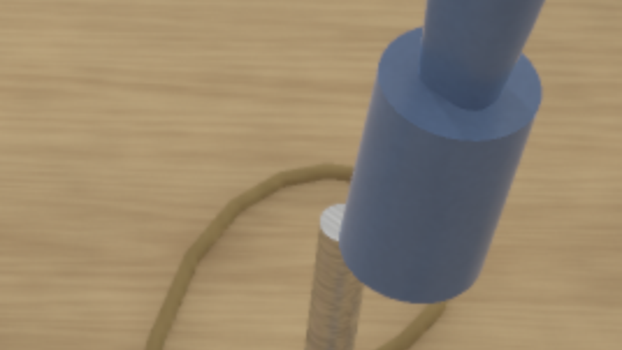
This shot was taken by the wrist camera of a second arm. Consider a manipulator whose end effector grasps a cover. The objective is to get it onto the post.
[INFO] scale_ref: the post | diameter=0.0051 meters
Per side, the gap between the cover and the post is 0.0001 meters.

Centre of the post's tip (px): [346, 222]
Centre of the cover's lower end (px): [410, 247]
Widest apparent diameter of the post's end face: 54 px
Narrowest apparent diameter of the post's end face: 39 px
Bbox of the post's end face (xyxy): [320, 203, 373, 242]
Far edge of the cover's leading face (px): [418, 194]
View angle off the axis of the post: 43°
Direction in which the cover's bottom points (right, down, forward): [-0.06, 0.62, 0.78]
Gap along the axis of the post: 0.9 mm
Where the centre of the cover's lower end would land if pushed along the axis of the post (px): [409, 254]
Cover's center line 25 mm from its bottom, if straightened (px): [449, 41]
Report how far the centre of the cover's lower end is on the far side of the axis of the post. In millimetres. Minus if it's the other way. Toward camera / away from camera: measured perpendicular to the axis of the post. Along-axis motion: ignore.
-2.8
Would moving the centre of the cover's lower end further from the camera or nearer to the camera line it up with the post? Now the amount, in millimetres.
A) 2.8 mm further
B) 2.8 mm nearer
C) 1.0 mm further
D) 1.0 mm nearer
A
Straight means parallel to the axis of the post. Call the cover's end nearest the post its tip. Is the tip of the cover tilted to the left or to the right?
The tip is tilted to the left.
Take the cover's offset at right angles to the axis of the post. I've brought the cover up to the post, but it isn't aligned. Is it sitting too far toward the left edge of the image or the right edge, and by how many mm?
The right edge, 6.2 mm
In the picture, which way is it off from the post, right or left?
right
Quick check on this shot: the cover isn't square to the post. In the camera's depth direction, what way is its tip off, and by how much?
Away from the camera, 2°
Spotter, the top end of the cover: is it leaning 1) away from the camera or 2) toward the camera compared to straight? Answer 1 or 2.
2
